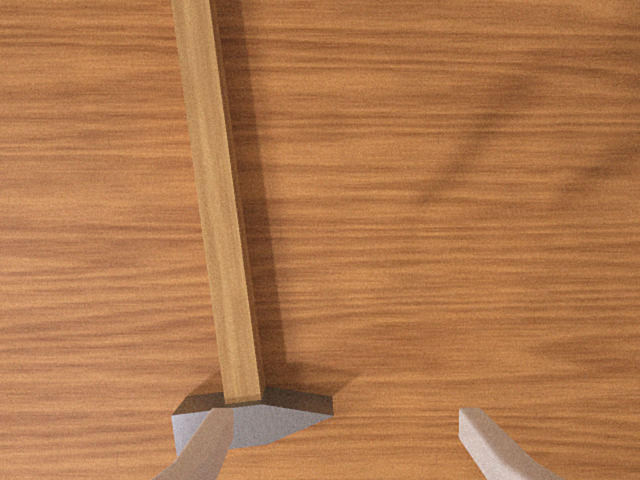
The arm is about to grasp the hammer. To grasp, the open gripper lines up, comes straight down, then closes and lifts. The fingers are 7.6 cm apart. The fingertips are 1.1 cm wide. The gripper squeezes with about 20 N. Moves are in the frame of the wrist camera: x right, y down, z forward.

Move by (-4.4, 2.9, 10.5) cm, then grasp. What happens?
It's held firmly, and lifts cleanly.
